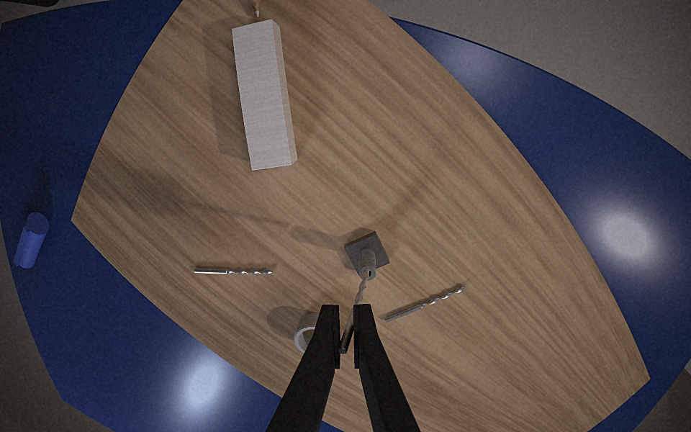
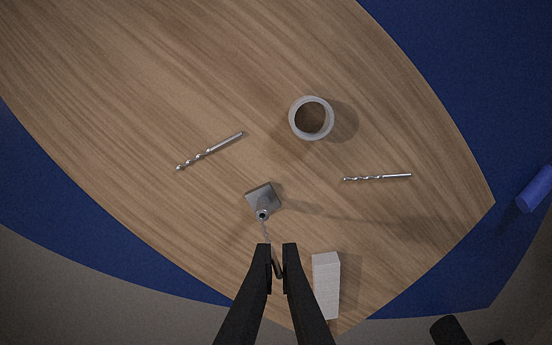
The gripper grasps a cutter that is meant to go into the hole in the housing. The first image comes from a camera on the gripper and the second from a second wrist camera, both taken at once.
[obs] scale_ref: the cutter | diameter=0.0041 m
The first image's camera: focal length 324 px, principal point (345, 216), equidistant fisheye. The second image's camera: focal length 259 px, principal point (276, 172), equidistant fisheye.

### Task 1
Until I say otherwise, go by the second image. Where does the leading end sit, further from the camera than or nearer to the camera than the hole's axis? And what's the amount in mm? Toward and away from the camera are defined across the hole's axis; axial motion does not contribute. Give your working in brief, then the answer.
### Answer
The second image: leading end at (262, 222), hole at (262, 215)
The first image: leading end at (367, 270), hole at (367, 273)
Let g be the gap along the axis, d the offset away from the second image's camera, and s the offset to the right in the second image
s ≈ 0.2 mm
In the second image it looks 5.1 mm out along the axis: 0.5 g + 0.86 d = 5.1
In the first image it looks -1.6 mm out along the axis: 0.48 g - 0.87 d - 0.1 s = -1.6
Solving: g = 3.6 mm, d = 3.8 mm
So: 3.8 mm further
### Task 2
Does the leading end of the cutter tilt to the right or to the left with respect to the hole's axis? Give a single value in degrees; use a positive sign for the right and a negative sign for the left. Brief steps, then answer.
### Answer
Leading end at (262, 222)
50 mm back along its center line: (274, 261)
If it were straight, that would be at (259, 267)
The difference has a component of 14.5 px to the right
At about 1.75 px/mm, that's 14.5 / 1.75 = 8.3 mm
Its back end leans asin(8.3 / 50) = 10° that way, so its leading end points to the left
So: -10
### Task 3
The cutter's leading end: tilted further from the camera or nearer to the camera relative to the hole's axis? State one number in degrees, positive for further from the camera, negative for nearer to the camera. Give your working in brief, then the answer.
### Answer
Leading end at (262, 222)
50 mm back along its center line: (274, 261)
If it were straight, that would be at (259, 267)
The difference has a component of 6.1 px nearer to the camera
At about 1.29 px/mm, that's 6.1 / 1.29 = 4.7 mm
Its back end leans asin(4.7 / 50) = 5° that way, so its leading end points further from the camera
So: +5
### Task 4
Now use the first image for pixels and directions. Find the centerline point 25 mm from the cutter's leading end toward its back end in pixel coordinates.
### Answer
(359, 296)
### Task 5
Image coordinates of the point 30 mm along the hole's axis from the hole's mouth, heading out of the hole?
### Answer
(368, 301)
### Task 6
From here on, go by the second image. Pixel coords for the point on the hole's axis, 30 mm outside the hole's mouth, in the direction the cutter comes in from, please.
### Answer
(261, 239)
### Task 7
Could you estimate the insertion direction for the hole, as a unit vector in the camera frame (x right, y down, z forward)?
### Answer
[-0.02, -0.35, 0.94]
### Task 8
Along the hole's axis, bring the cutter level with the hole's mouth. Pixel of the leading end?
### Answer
(262, 220)
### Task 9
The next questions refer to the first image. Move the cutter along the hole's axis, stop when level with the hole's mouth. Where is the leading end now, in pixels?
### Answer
(367, 267)
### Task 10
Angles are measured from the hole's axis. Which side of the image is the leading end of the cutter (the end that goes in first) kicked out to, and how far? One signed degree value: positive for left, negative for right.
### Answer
-10°
